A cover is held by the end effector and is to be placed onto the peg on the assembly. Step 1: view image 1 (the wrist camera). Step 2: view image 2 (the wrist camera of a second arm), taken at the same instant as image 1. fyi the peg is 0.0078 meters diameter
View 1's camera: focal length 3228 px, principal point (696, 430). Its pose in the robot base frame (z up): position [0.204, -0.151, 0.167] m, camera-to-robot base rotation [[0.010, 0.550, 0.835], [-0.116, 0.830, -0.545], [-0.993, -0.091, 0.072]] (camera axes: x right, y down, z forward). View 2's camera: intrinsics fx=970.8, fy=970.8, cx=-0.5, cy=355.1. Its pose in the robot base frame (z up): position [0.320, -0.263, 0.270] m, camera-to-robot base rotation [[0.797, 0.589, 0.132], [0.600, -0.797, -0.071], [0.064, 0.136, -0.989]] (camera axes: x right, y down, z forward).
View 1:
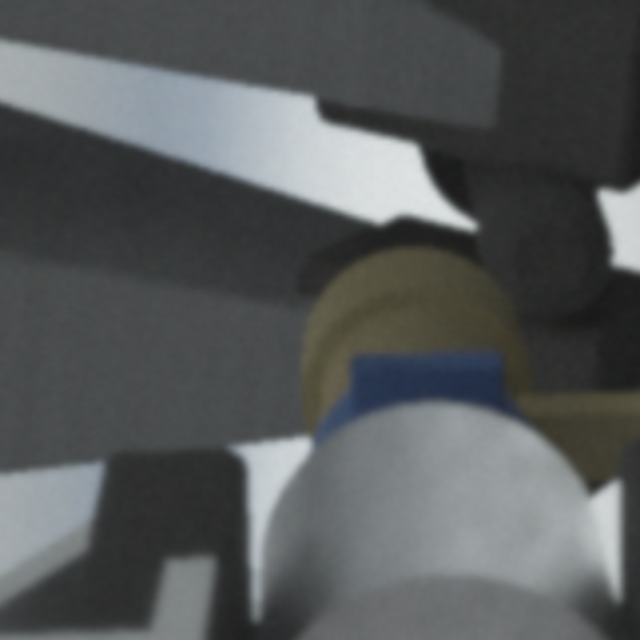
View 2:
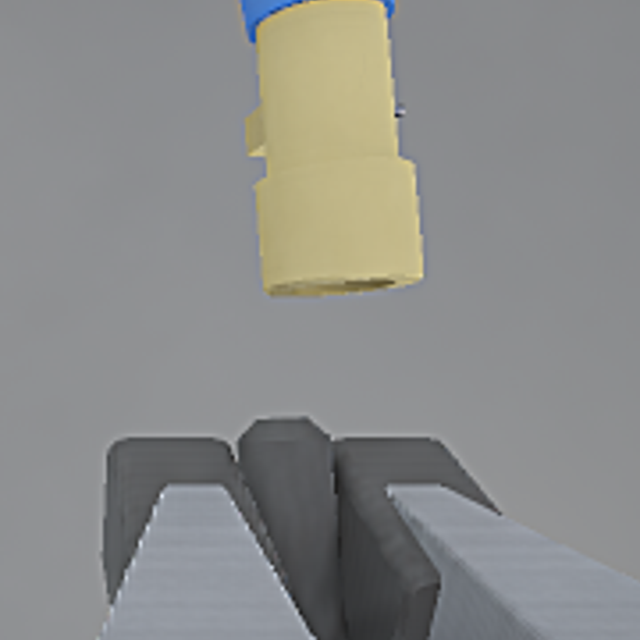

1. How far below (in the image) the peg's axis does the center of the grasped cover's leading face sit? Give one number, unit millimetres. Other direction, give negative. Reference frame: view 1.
2
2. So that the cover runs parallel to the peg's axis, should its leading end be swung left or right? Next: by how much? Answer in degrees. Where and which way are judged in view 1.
0°
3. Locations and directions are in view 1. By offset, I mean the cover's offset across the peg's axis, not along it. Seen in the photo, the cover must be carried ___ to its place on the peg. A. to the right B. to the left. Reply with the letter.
A
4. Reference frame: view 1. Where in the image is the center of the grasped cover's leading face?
(414, 353)
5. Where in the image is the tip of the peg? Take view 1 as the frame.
(550, 259)
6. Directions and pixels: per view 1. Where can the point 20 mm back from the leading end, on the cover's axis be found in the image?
(424, 466)
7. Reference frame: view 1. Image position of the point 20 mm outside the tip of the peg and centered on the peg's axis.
(574, 355)
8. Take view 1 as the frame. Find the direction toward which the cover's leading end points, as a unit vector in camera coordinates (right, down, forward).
[-0.11, -0.30, 0.95]
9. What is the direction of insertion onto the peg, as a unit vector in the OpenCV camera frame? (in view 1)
[-0.11, -0.30, 0.95]
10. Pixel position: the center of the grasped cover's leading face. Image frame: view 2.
(341, 287)
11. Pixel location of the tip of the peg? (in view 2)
(281, 418)
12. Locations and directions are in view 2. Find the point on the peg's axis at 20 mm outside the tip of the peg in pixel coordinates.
(262, 189)
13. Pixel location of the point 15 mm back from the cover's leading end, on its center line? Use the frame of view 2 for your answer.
(325, 101)
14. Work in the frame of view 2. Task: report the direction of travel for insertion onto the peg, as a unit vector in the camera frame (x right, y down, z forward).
[0.06, 1.00, -0.06]
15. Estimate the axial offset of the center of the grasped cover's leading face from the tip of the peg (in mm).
10 mm
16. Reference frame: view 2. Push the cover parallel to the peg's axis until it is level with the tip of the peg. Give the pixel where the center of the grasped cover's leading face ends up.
(352, 415)
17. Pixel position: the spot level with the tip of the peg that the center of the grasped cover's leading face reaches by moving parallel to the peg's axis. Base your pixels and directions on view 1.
(410, 305)
